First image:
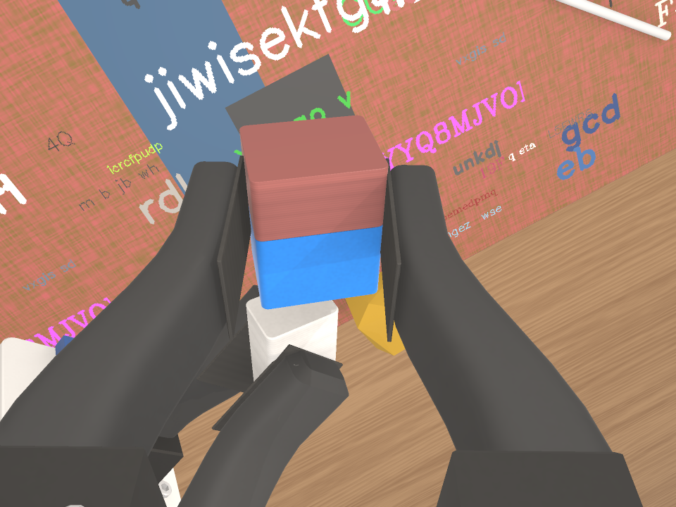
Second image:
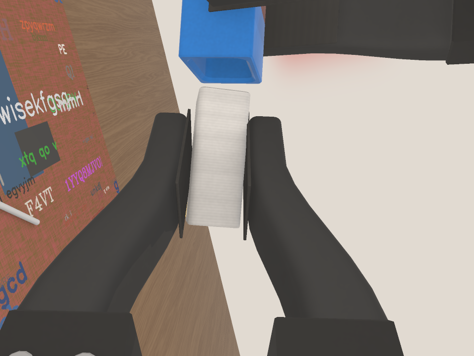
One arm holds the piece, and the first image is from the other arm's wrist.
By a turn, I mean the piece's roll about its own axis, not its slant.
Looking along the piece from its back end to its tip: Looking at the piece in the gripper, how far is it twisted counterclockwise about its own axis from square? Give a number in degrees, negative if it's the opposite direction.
-7
